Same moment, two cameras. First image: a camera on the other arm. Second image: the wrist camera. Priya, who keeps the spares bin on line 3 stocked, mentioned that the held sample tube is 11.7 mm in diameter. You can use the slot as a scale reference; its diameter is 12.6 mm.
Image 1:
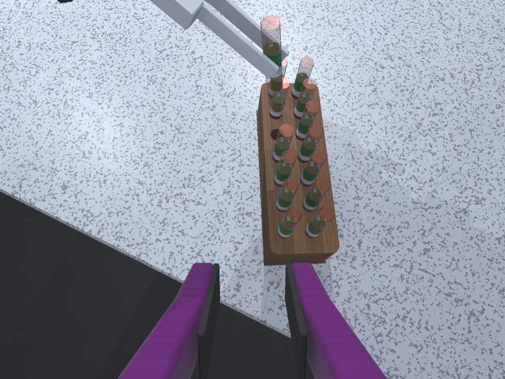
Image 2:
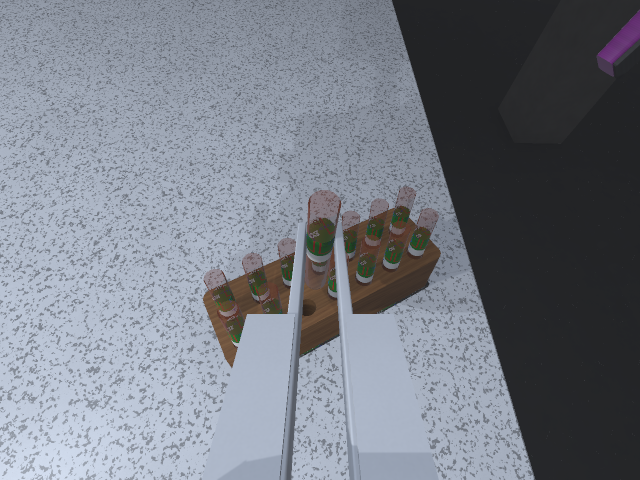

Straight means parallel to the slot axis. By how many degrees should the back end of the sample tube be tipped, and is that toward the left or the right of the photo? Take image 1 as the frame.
11°, toward the right.

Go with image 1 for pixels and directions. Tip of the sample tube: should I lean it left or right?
Left.

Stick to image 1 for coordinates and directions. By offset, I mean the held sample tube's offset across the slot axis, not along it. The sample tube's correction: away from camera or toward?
Away from the camera.

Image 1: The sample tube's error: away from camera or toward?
Toward the camera.

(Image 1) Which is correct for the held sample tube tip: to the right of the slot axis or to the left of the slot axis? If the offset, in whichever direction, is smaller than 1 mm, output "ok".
left

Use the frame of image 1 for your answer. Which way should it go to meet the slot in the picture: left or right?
Right
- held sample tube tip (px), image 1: [276, 107]
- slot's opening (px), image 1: [277, 134]
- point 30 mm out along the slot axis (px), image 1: [282, 115]
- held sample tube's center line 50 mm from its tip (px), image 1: [272, 59]
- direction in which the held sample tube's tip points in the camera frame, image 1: [0.11, 0.42, 0.90]
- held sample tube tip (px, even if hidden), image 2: [315, 280]
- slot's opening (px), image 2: [306, 307]
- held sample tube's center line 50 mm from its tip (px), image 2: [320, 240]
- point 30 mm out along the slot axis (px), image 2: [305, 285]
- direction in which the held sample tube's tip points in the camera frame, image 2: [-0.05, 0.46, 0.89]
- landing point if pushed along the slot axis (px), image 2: [315, 314]
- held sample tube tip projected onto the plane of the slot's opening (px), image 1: [269, 137]

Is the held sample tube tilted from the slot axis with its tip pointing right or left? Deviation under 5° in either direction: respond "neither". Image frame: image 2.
neither
